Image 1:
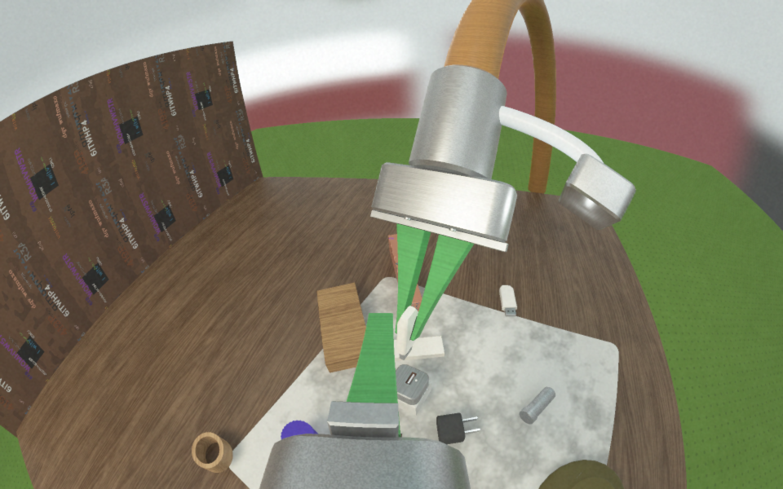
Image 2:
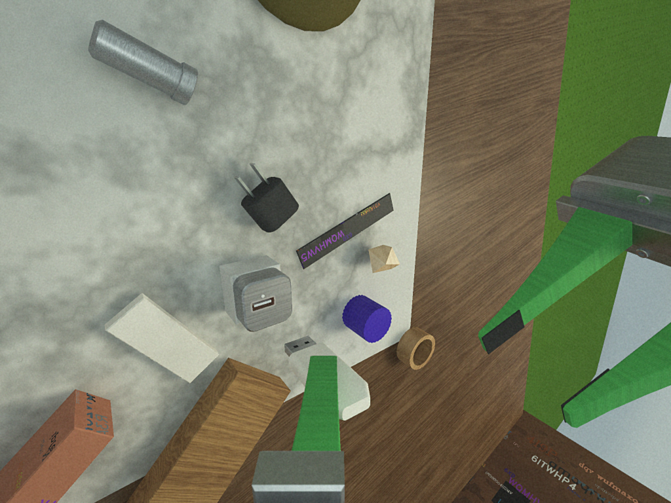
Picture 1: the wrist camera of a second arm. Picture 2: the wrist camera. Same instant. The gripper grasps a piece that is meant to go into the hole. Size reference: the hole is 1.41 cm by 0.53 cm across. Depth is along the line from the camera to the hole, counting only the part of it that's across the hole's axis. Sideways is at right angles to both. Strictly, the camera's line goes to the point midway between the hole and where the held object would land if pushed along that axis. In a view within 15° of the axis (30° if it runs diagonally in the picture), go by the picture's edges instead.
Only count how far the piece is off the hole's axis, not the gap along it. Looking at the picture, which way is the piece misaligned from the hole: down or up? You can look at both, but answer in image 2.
Down
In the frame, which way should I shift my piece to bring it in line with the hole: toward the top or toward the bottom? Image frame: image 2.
top
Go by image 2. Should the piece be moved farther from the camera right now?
No
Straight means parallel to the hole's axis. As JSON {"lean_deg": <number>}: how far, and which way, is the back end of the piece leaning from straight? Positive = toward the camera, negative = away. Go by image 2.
{"lean_deg": 5}
